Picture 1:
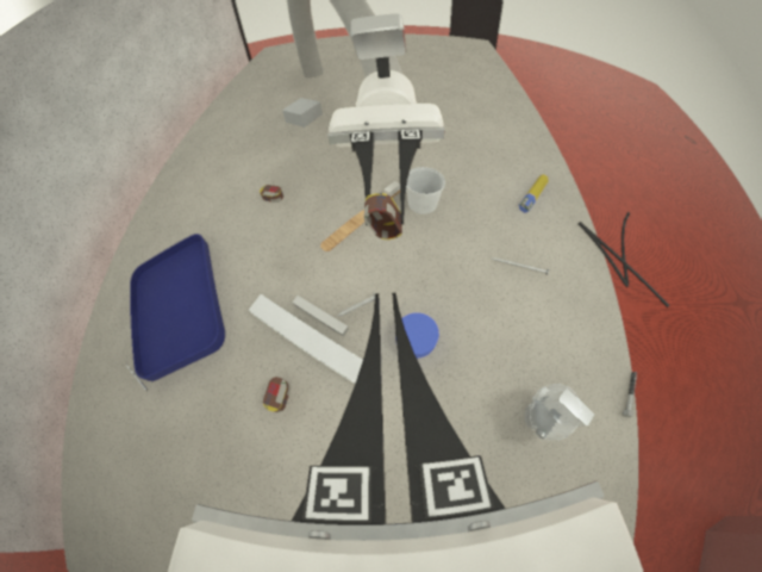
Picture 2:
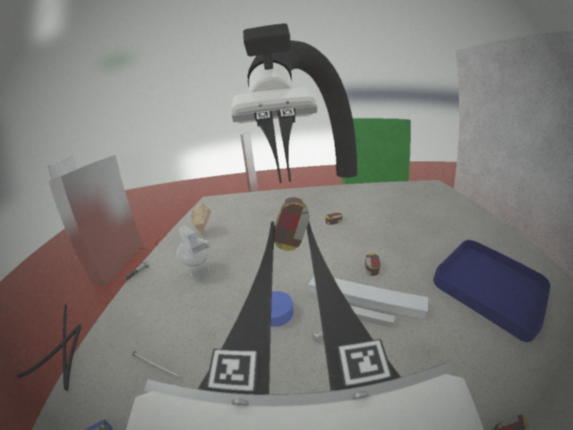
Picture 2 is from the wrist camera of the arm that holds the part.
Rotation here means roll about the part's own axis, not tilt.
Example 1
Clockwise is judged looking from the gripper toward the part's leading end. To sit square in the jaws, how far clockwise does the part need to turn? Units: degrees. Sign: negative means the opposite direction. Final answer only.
-19.0
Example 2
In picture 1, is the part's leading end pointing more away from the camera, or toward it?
toward
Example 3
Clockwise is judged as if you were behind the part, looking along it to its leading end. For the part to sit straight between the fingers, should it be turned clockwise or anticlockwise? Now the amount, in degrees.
anticlockwise, 19.0°
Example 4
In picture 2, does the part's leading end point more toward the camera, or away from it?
away
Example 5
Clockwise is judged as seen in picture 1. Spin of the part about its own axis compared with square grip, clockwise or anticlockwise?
anticlockwise
